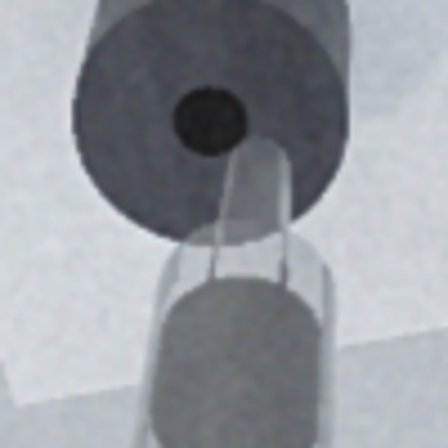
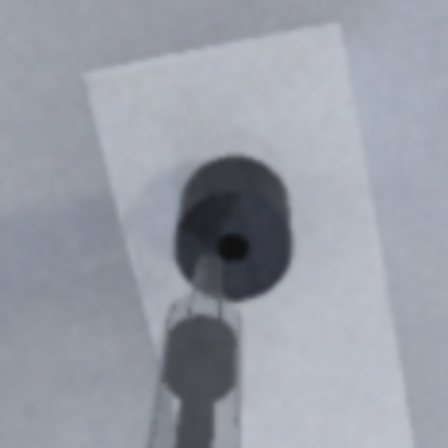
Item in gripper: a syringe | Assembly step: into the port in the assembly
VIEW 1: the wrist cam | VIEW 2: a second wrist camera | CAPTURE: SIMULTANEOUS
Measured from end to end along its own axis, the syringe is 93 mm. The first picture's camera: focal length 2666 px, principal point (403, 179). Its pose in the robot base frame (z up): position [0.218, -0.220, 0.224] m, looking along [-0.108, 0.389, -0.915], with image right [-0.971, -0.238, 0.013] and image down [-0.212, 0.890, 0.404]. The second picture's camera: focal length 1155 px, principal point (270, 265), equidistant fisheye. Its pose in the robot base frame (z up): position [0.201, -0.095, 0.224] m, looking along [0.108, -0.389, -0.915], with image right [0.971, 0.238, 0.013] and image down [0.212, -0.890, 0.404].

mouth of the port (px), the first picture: (210, 121)
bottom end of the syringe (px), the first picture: (258, 164)
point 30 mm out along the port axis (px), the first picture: (179, 349)
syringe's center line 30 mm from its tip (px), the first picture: (236, 411)
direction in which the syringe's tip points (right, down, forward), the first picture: [-0.01, -0.40, 0.91]
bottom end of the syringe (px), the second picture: (209, 265)
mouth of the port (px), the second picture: (233, 248)
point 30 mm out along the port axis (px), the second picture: (229, 347)
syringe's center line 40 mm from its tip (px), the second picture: (196, 419)
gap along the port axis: 6.3 mm
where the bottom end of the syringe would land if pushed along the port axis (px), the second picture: (210, 247)
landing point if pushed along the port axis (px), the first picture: (262, 122)
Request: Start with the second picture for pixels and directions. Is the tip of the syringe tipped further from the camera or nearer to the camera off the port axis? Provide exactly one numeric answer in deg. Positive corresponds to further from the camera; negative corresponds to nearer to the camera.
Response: 0.0
